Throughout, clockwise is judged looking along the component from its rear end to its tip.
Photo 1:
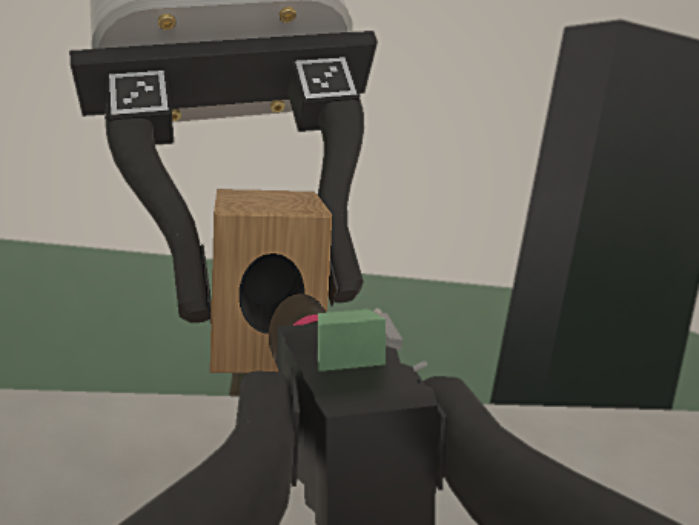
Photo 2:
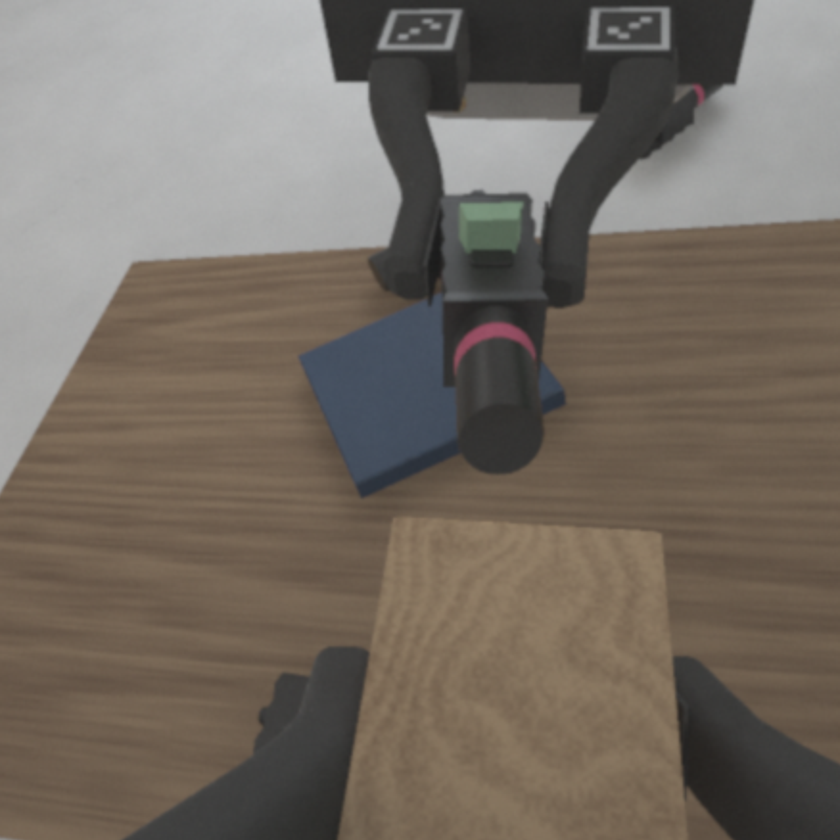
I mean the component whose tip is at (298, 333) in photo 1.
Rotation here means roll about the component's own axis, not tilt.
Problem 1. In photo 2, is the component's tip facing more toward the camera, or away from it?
toward
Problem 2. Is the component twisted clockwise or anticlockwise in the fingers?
anticlockwise
